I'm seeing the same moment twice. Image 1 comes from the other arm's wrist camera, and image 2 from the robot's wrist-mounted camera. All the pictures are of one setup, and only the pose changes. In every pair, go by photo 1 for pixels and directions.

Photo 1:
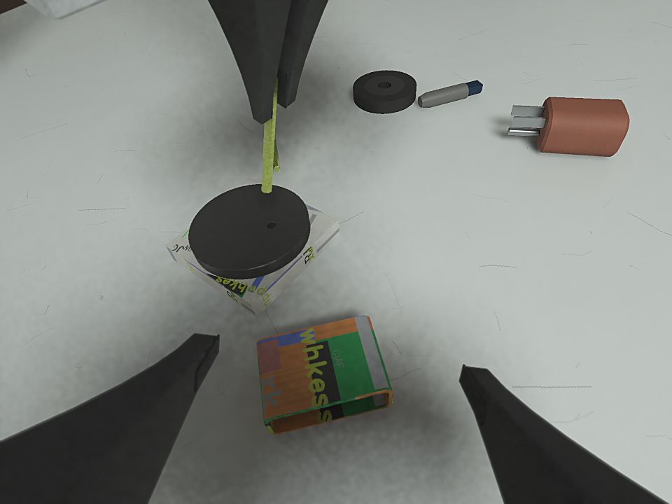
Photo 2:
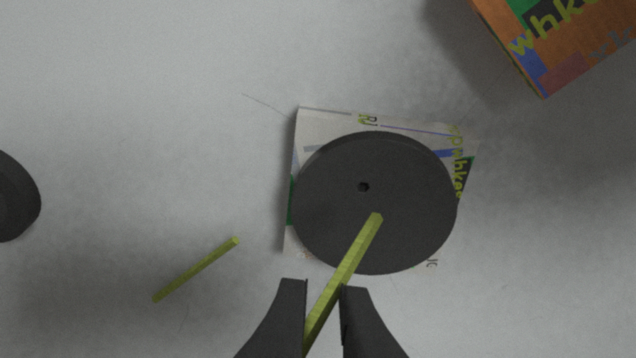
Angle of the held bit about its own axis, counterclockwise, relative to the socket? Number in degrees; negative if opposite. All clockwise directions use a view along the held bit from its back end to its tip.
9
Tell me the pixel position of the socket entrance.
[271, 224]
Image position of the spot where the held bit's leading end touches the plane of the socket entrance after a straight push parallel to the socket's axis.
[277, 232]

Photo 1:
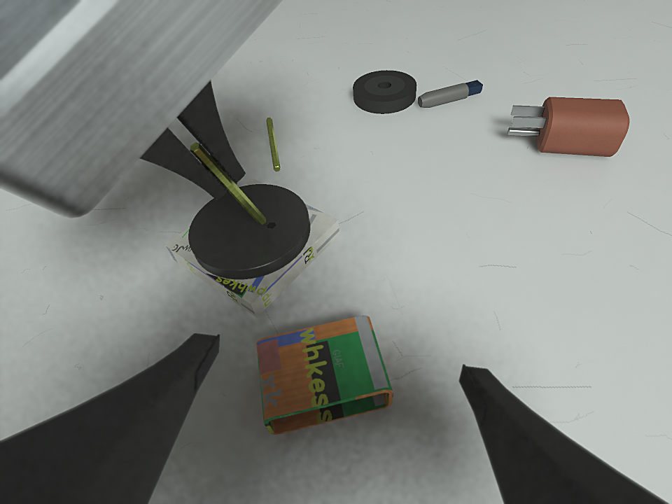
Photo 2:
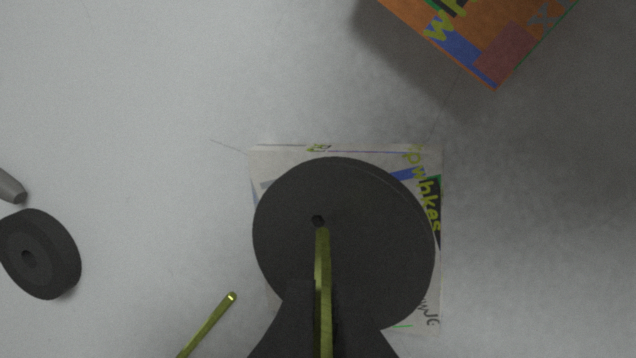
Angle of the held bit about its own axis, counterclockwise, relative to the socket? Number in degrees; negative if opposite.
-23
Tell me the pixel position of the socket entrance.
[271, 224]
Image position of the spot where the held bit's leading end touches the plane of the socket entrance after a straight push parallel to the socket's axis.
[264, 228]

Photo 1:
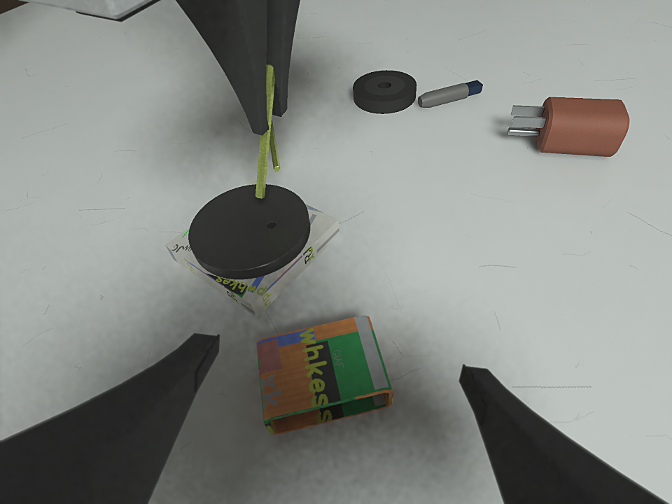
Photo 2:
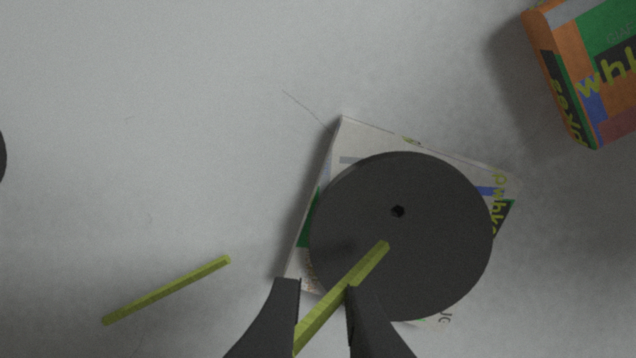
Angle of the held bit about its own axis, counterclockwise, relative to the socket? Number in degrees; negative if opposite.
12
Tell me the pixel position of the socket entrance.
[271, 224]
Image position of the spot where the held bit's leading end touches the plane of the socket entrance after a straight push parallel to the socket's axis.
[265, 215]

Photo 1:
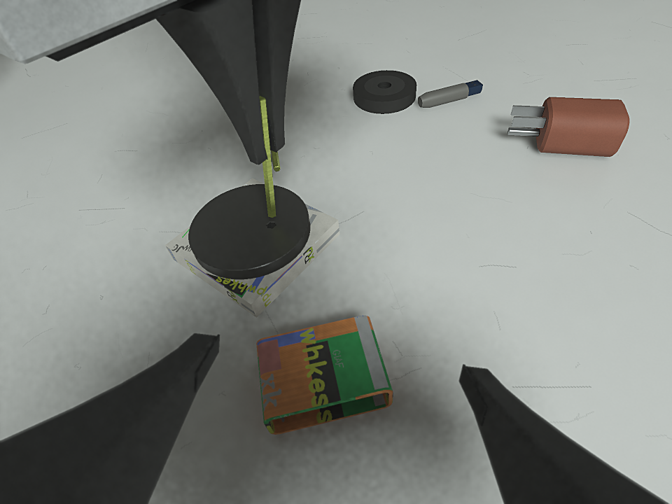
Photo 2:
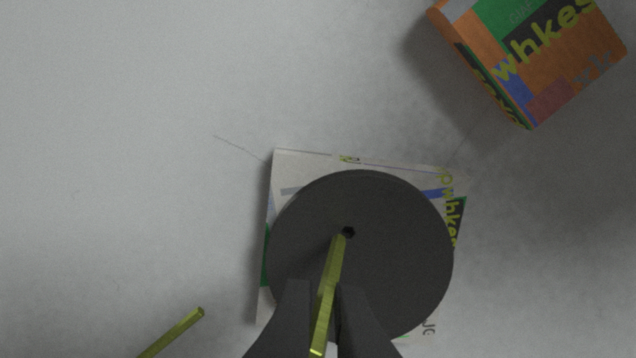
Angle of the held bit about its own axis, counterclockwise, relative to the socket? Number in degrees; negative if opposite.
-16
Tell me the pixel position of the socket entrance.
[271, 224]
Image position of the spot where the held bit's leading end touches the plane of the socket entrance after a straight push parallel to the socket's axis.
[273, 220]

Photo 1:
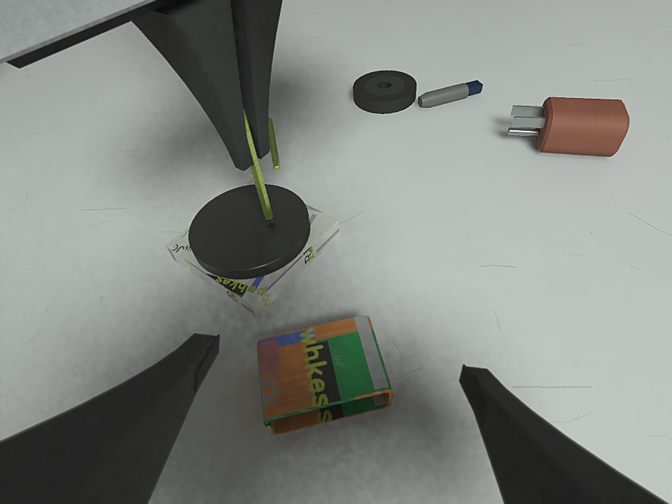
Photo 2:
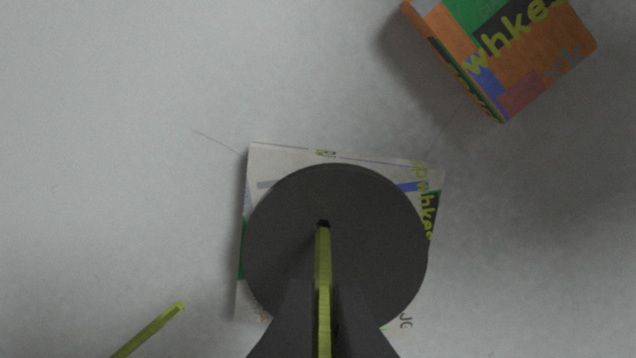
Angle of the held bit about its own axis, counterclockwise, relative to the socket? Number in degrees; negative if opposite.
0
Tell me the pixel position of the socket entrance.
[271, 224]
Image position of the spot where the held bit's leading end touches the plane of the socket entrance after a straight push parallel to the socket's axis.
[271, 224]

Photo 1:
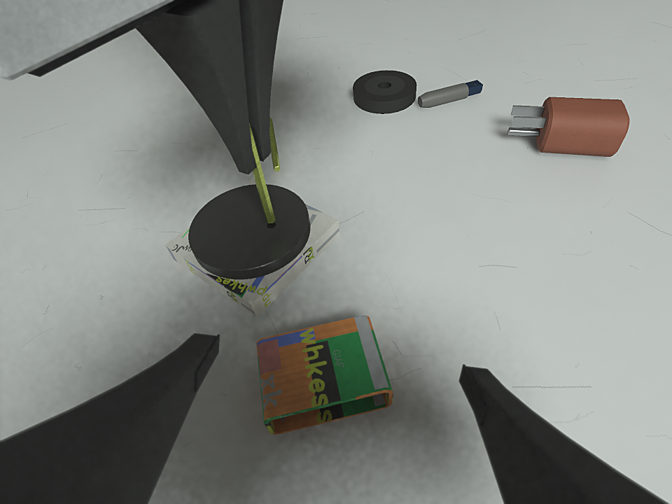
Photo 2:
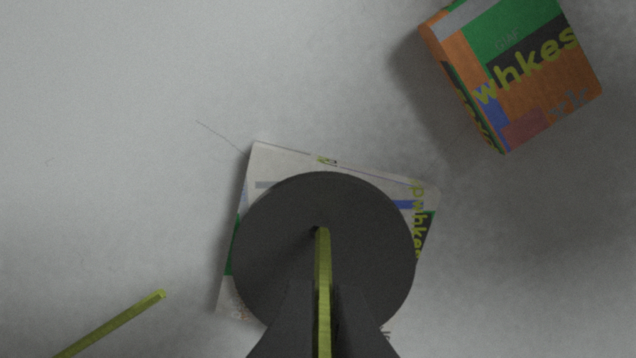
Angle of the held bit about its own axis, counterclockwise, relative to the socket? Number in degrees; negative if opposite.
7
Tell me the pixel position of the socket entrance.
[271, 224]
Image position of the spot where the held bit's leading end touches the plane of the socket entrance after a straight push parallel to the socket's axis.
[273, 229]
